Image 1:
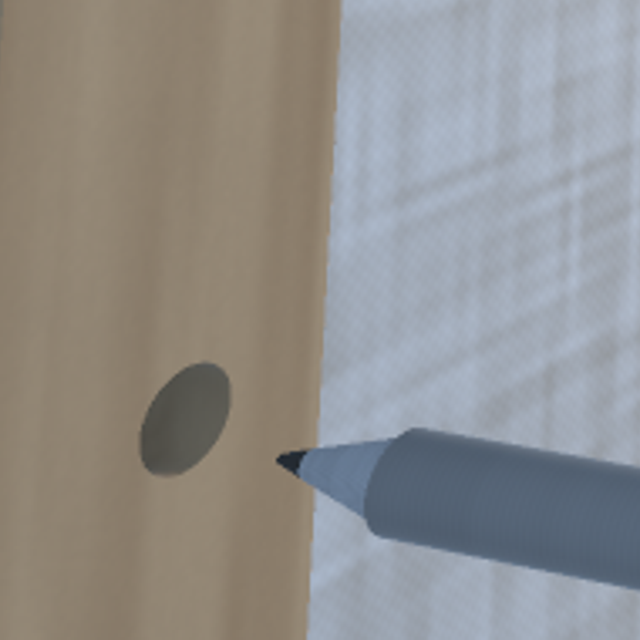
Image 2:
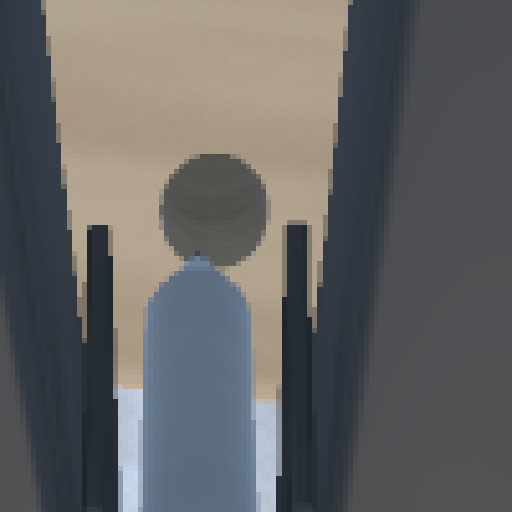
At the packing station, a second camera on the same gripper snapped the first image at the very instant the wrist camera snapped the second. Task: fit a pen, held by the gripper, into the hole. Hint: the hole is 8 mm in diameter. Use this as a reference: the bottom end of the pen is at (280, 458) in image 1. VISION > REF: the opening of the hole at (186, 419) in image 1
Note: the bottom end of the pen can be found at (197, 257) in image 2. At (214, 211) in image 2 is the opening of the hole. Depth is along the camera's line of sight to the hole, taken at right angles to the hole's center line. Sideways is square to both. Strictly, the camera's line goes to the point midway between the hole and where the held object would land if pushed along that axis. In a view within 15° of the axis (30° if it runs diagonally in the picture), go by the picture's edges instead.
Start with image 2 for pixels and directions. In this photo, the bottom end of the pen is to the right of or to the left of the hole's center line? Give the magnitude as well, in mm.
1.2 mm left

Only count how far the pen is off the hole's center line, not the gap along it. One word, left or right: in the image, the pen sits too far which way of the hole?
left

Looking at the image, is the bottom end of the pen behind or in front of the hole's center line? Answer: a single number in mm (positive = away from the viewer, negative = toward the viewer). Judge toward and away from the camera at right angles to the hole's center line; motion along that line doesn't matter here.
-0.6

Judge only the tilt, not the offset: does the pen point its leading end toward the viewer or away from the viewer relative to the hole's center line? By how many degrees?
0.0°
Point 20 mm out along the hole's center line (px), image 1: (387, 457)
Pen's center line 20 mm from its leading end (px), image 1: (491, 499)
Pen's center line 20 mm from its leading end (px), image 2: (198, 374)
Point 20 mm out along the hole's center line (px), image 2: (215, 321)
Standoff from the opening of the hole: 10.2 mm
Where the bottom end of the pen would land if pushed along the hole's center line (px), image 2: (197, 203)
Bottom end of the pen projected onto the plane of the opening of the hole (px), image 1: (180, 439)
